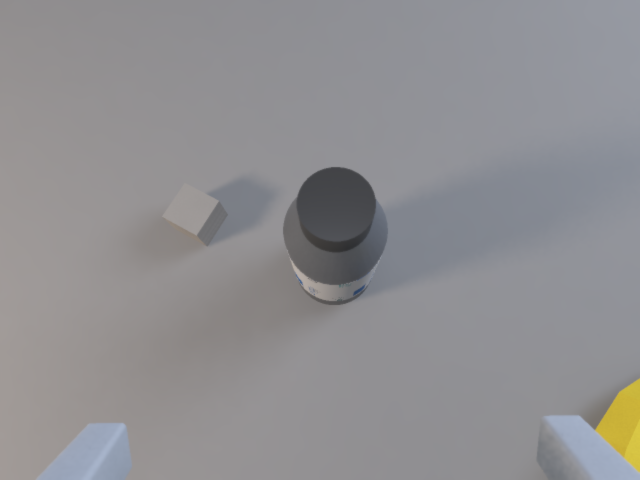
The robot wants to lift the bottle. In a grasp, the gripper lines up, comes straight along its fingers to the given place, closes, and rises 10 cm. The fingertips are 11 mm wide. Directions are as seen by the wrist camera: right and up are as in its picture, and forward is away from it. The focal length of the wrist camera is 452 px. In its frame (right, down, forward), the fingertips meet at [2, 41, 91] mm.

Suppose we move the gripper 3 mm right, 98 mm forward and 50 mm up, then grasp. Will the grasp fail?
No
